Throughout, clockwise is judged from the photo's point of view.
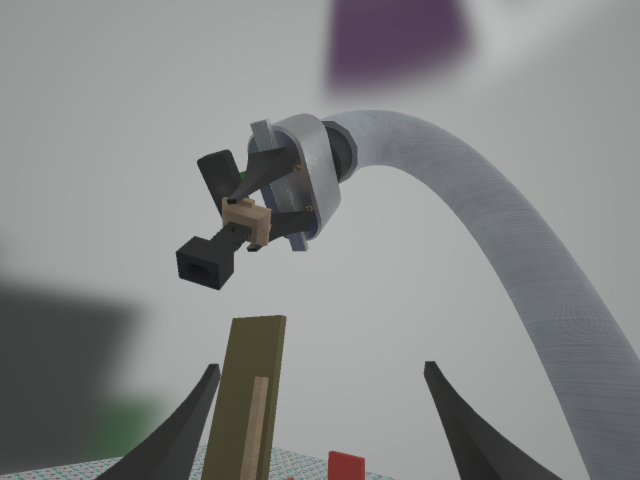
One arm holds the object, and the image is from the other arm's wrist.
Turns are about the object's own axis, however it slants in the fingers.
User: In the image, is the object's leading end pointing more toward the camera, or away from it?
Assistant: Toward
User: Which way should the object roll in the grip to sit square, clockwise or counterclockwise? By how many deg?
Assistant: Counterclockwise, 24 deg
